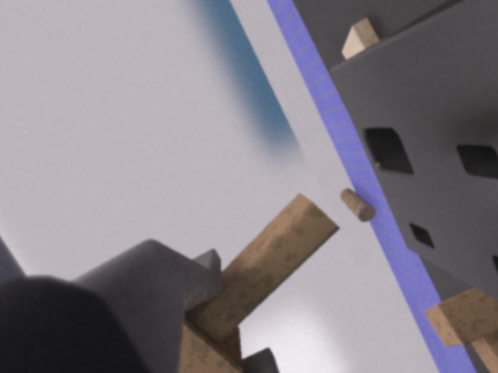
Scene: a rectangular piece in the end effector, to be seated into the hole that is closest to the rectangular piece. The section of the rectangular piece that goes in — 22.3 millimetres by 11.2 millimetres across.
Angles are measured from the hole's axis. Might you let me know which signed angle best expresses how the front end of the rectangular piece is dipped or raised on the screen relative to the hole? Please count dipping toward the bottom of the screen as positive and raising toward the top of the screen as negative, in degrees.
-18°
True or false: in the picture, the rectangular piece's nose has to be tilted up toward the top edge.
False
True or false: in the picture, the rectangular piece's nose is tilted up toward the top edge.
True
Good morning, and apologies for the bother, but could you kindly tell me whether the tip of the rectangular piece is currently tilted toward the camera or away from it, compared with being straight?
Toward
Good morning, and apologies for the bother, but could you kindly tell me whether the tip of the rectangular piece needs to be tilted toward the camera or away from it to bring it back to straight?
Away
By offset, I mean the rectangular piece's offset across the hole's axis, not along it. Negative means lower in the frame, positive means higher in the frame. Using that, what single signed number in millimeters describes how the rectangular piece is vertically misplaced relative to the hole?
-5.6 mm
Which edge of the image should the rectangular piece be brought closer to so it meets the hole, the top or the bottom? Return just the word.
top
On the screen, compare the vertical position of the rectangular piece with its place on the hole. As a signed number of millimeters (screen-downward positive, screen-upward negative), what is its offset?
+5.6 mm
